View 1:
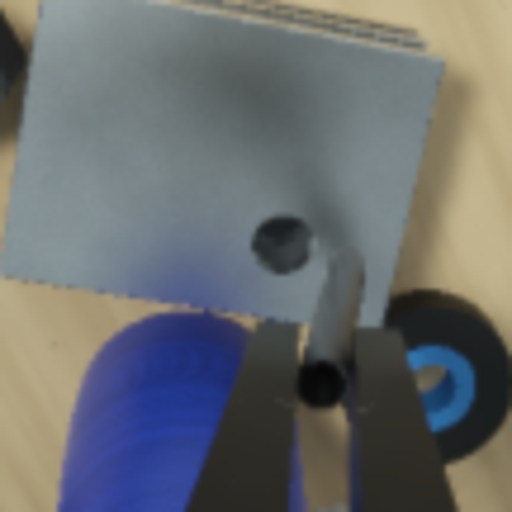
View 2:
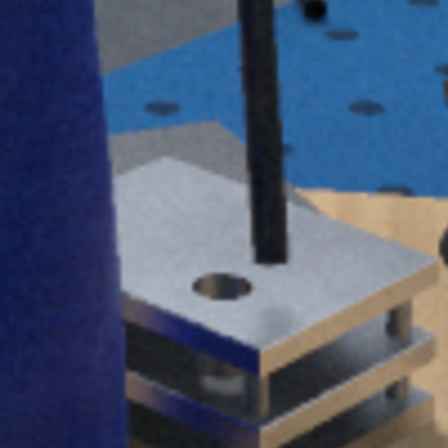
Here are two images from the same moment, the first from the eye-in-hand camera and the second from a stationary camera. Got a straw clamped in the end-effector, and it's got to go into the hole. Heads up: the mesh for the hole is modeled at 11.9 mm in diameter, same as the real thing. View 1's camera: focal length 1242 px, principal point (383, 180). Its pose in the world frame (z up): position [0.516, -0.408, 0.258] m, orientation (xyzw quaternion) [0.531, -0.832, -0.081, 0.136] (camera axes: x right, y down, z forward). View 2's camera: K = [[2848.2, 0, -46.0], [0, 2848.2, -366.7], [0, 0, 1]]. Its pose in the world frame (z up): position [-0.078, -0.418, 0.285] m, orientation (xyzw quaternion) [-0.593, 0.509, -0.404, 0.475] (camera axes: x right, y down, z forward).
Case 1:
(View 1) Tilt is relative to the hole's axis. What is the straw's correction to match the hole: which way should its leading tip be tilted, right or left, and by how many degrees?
Left, 7 degrees
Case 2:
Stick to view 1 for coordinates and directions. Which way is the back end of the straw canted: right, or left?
It's canted left.
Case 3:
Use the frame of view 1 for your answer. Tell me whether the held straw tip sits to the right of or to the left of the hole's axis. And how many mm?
Right, 11 mm
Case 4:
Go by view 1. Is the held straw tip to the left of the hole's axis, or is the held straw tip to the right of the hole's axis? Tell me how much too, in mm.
Right, 11 mm
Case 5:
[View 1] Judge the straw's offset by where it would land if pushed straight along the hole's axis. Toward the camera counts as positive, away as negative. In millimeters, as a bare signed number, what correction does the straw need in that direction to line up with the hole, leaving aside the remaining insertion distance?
4
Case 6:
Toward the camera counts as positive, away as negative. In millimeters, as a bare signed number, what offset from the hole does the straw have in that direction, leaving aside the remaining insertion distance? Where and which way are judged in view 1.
-4
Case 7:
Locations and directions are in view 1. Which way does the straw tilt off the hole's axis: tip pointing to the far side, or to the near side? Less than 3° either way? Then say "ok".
Far side
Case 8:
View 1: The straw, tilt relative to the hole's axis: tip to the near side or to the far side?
Far side
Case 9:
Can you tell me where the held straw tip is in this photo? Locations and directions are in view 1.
(347, 265)
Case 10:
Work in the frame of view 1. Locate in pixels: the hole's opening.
(283, 245)
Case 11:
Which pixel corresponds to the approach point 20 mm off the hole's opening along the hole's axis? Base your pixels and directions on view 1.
(290, 283)
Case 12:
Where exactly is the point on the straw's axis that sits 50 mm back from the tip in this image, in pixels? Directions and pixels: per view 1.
(331, 339)
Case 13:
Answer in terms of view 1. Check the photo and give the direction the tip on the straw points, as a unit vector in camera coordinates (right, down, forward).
[0.02, -0.15, 0.99]
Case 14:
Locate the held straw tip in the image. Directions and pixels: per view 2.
(271, 261)
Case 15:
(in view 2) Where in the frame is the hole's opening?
(222, 286)
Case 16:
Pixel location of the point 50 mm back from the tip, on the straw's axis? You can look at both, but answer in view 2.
(255, 3)
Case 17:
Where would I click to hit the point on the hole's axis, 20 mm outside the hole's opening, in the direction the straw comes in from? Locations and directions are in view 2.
(224, 191)
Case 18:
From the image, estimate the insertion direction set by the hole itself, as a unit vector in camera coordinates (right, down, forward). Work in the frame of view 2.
[0.01, 0.97, 0.22]
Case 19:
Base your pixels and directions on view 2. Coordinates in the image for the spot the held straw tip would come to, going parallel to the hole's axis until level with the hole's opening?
(270, 303)
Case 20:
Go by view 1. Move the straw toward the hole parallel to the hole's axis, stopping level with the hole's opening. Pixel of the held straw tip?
(342, 249)
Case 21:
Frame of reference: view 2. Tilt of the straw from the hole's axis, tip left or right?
Right
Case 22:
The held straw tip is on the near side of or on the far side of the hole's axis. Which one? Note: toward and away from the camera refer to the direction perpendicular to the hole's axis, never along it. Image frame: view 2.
Near side
